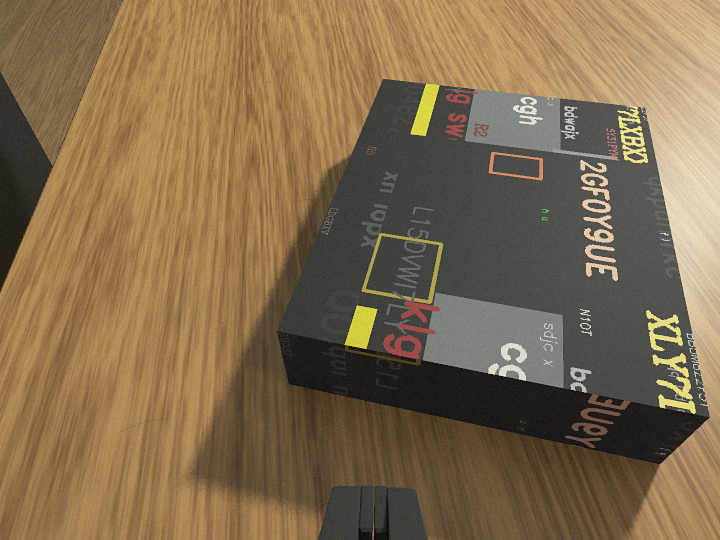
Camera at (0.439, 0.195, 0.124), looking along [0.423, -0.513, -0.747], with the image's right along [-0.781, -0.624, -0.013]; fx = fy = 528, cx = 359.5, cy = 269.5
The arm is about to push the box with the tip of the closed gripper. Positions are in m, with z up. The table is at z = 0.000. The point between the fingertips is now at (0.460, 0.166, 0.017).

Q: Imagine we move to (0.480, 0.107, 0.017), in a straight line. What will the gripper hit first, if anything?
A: The box

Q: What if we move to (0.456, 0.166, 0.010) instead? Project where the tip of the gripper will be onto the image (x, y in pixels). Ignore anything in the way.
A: (388, 518)

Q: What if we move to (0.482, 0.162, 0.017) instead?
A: (307, 417)

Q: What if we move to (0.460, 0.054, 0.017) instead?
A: (597, 198)

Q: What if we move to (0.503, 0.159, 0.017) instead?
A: (250, 353)

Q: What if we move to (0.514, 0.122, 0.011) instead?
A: (319, 261)
